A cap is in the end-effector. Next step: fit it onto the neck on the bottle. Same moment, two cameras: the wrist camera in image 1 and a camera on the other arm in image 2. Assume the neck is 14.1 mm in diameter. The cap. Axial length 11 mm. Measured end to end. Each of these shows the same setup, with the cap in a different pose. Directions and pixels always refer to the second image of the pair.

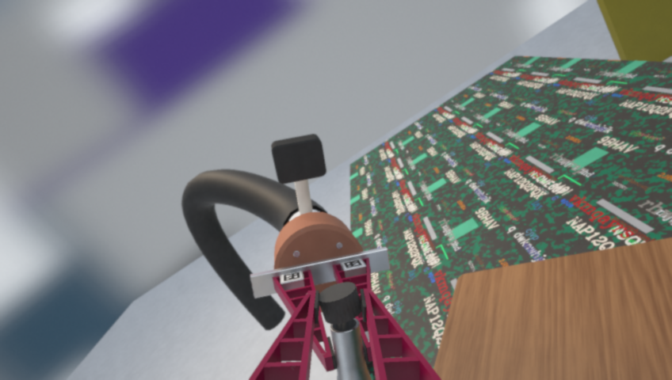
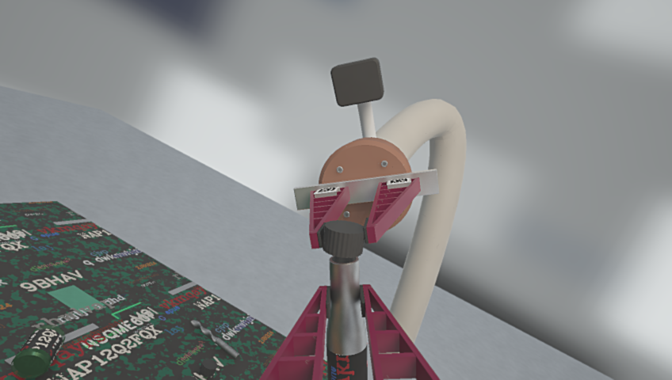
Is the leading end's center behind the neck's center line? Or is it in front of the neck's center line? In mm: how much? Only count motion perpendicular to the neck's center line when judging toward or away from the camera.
In front, 1.4 mm
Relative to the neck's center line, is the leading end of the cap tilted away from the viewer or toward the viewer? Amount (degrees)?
Away, 2°
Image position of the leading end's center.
(342, 249)
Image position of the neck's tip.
(343, 258)
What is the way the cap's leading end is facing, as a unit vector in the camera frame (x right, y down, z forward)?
[-0.12, 0.96, 0.24]

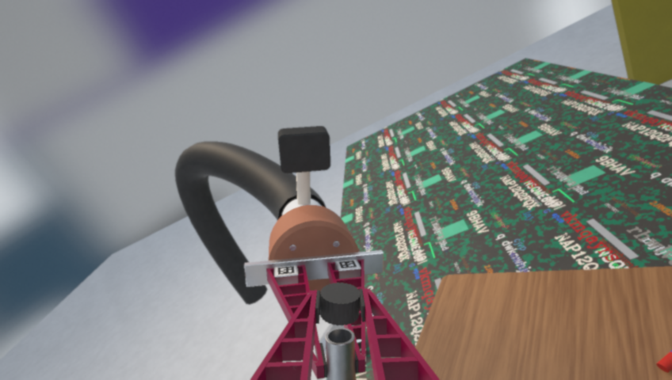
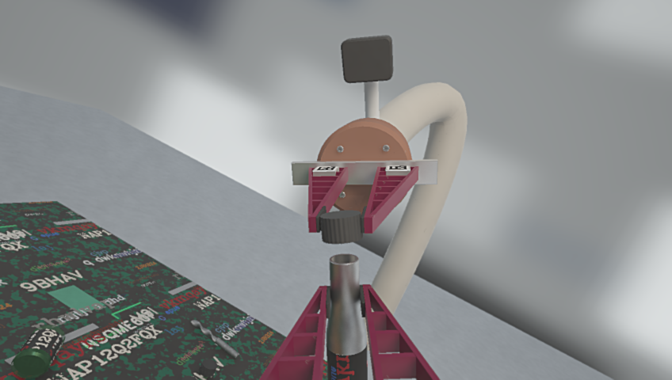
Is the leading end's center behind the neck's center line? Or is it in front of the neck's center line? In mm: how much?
In front, 2.1 mm
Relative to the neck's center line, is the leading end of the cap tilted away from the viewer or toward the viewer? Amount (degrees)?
Toward, 4°
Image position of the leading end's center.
(342, 238)
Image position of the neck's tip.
(343, 258)
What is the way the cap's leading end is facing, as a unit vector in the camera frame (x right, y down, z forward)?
[0.09, 0.98, 0.15]

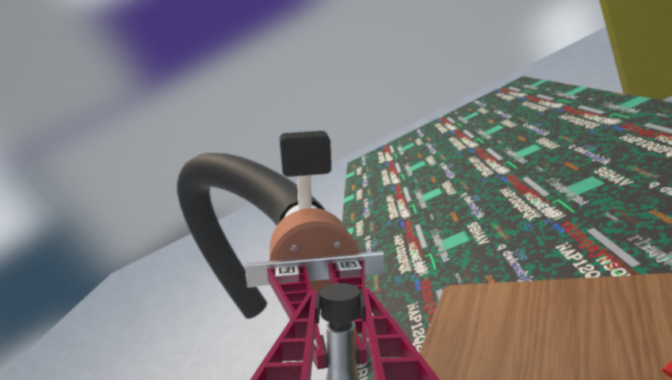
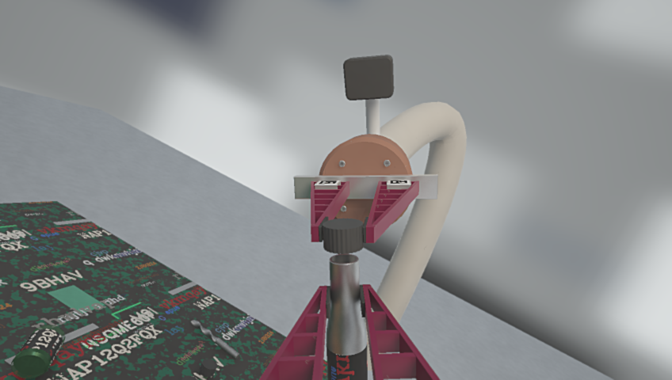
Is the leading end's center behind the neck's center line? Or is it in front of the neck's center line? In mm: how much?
0.0 mm
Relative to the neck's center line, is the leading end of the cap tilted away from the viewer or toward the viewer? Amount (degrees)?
0°
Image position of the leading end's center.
(343, 246)
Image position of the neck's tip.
(343, 258)
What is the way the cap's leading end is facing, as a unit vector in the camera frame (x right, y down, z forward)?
[0.03, 0.98, 0.21]

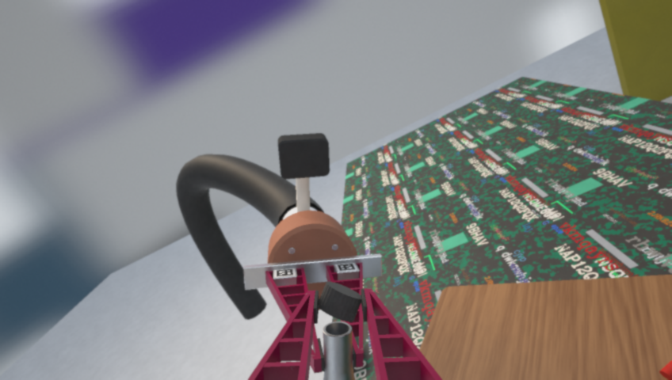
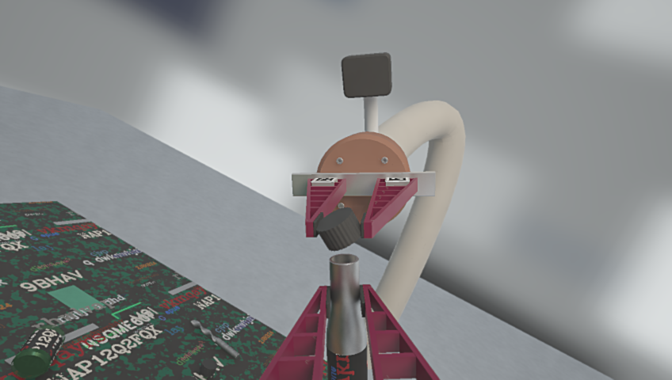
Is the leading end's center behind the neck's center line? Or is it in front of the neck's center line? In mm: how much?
Behind, 1.6 mm
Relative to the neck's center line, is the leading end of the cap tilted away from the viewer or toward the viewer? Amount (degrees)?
Away, 9°
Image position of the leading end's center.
(345, 238)
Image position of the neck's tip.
(343, 258)
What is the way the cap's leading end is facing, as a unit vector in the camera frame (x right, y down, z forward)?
[0.47, 0.82, 0.32]

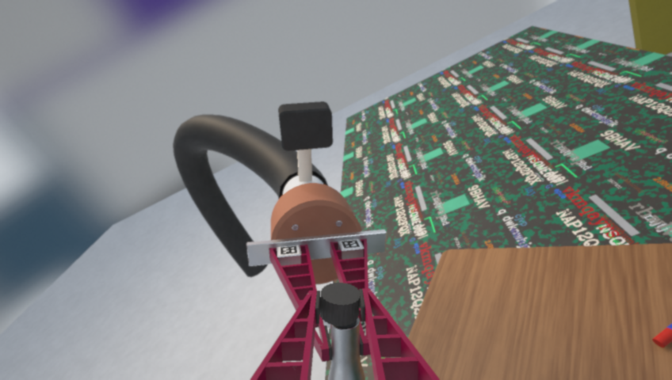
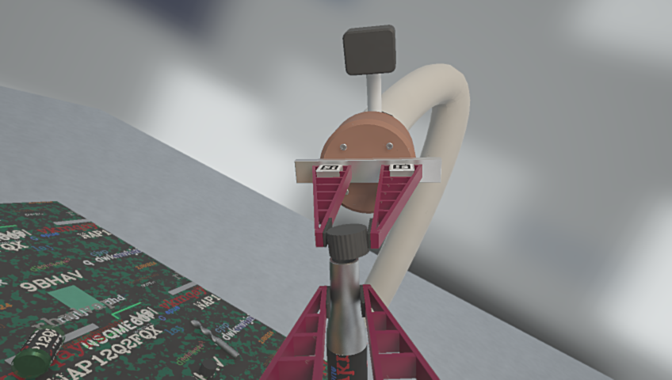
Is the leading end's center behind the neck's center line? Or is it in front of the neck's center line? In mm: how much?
In front, 1.2 mm
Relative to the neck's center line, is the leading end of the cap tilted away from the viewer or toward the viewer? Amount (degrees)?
Toward, 1°
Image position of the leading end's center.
(349, 252)
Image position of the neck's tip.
(343, 258)
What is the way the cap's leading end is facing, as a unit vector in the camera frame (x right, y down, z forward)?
[0.12, 0.98, 0.19]
